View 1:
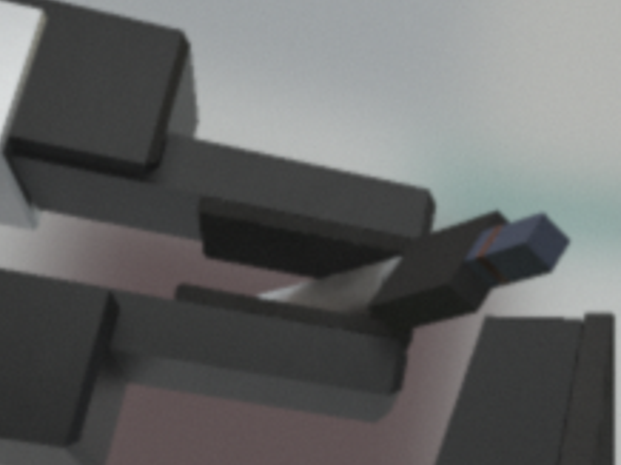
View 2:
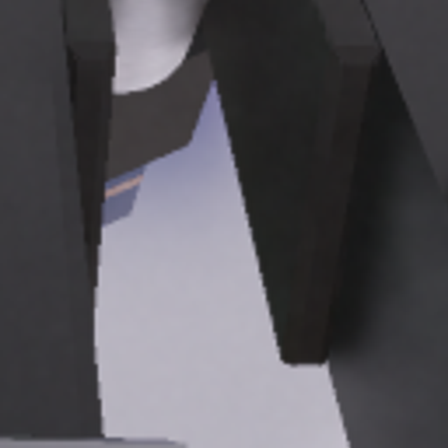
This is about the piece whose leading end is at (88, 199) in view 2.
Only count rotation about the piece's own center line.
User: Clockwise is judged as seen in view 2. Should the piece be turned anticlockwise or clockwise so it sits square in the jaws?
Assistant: clockwise
